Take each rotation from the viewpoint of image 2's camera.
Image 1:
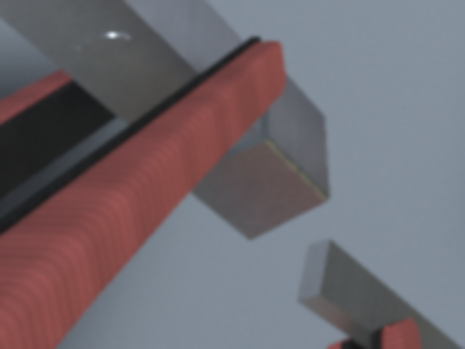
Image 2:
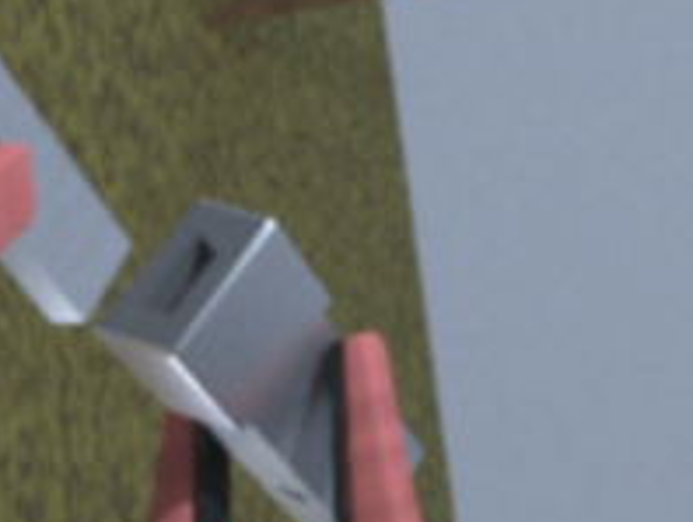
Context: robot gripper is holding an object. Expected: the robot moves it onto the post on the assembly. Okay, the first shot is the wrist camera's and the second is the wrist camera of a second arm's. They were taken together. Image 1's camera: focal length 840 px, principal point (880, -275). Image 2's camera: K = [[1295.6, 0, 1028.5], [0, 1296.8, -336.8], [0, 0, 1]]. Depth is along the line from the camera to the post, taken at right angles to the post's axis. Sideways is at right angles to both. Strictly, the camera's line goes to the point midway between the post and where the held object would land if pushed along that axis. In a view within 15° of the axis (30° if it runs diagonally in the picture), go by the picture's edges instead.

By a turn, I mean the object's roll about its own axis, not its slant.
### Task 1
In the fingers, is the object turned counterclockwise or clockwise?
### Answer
clockwise
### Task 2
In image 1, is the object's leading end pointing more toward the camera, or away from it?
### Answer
away
